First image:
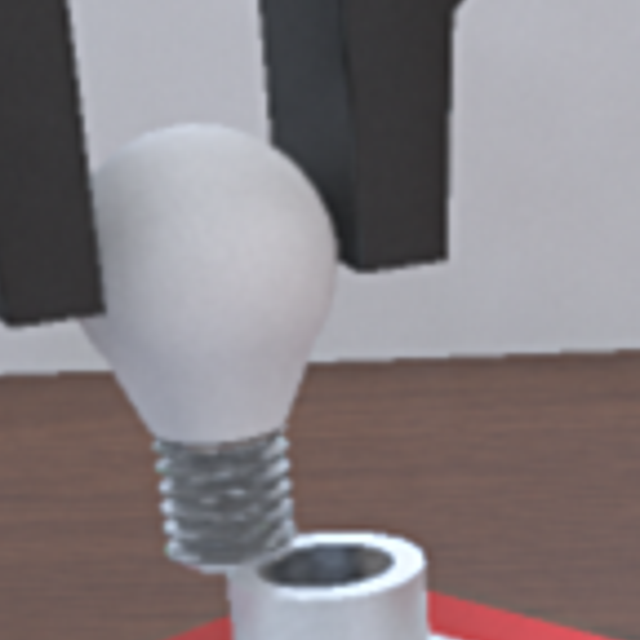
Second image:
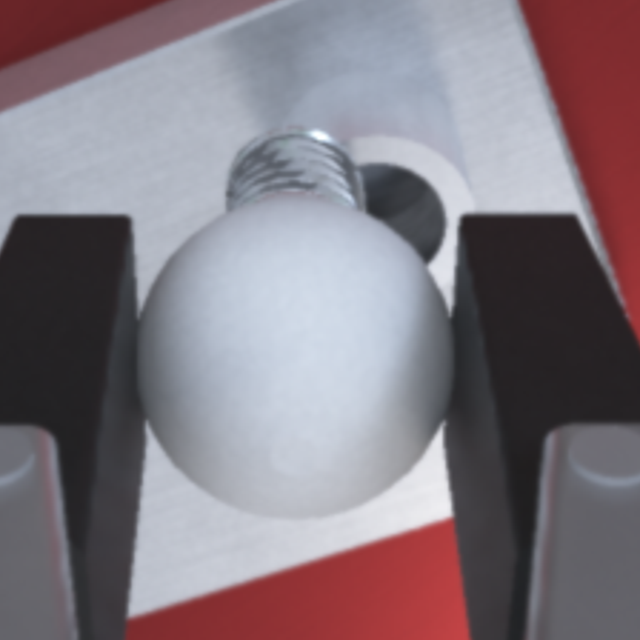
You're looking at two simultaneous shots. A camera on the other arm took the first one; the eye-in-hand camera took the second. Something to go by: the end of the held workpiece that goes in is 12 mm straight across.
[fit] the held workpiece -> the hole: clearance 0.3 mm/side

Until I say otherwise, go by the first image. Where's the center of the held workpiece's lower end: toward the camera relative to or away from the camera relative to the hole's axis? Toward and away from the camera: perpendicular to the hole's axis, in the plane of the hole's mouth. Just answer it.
Away
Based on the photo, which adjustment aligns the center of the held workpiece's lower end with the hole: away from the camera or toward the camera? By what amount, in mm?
Toward, 2.1 mm
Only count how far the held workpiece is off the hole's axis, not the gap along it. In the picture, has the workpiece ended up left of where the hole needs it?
Yes
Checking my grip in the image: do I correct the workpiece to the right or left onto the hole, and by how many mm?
Right, 8.3 mm
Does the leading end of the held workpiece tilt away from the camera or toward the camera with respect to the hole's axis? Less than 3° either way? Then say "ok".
ok
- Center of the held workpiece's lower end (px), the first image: [232, 550]
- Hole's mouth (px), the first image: [325, 565]
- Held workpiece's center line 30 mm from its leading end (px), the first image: [196, 220]
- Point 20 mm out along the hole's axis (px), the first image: [307, 348]
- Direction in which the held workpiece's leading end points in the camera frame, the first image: [0.05, 0.89, 0.45]
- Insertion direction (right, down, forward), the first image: [0.04, 0.90, 0.44]
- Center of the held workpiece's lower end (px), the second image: [294, 186]
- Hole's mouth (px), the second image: [374, 227]
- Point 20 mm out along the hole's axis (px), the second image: [387, 354]
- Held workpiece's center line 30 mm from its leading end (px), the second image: [294, 389]
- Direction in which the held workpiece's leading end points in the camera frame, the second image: [0.02, -0.59, 0.80]
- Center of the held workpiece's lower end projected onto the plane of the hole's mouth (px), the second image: [294, 179]
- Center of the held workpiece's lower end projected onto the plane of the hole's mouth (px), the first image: [233, 564]
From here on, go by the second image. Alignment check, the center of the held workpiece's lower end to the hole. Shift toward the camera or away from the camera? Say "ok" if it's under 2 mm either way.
Away
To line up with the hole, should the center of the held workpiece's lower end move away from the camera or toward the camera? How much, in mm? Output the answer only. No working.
Away, 5.2 mm
